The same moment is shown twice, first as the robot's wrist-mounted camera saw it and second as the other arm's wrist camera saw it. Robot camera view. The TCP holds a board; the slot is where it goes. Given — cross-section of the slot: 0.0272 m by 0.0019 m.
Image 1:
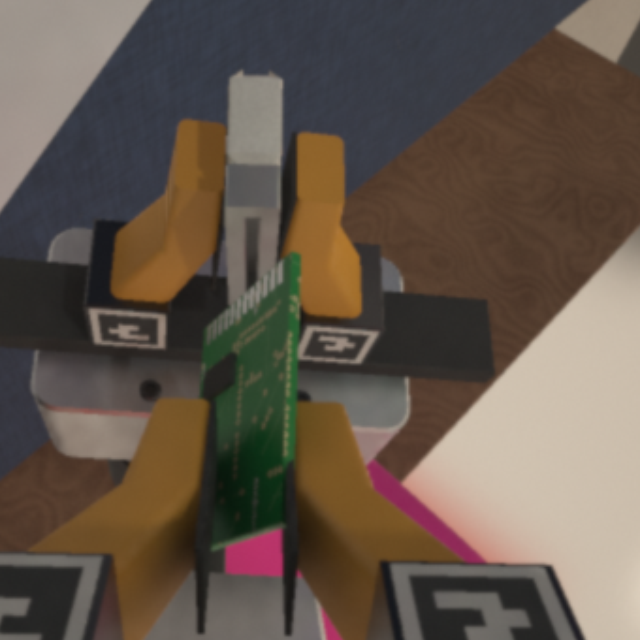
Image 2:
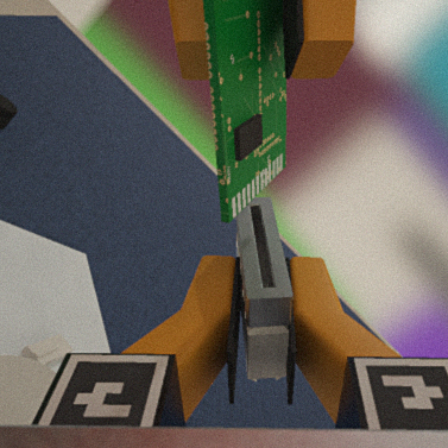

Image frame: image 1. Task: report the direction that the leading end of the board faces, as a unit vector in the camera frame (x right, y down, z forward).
[0.05, -0.93, 0.35]

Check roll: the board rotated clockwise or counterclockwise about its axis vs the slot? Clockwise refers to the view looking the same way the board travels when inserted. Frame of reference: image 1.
Clockwise

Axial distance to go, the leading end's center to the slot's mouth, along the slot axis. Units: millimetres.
8 mm

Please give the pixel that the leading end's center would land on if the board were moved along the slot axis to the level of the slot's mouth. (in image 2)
[256, 226]

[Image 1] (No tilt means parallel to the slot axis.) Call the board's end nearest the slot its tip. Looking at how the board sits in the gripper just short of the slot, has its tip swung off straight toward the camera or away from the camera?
Its tip has swung 5° away from the camera.

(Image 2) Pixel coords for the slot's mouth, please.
[260, 240]

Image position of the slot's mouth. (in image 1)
[251, 264]

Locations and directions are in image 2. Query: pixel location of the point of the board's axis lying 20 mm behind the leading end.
[253, 81]

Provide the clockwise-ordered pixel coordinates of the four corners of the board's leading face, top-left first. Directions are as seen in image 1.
[204, 327], [291, 249], [301, 253], [213, 330]

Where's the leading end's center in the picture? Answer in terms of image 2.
[257, 192]

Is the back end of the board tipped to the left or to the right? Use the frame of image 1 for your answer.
left

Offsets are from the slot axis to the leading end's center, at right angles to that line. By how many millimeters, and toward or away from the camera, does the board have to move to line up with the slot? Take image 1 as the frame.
5 mm away from the camera.

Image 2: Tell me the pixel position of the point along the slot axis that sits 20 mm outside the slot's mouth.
[262, 143]

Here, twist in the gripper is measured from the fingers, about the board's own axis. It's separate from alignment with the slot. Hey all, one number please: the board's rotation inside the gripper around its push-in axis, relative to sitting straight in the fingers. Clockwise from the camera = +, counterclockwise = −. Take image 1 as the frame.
29°

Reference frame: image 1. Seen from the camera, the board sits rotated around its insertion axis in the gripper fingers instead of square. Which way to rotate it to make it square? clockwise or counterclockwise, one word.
counterclockwise

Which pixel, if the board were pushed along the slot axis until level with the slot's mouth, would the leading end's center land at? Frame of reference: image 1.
[249, 248]

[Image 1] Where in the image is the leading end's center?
[248, 294]

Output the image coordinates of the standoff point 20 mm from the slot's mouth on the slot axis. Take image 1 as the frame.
[248, 380]
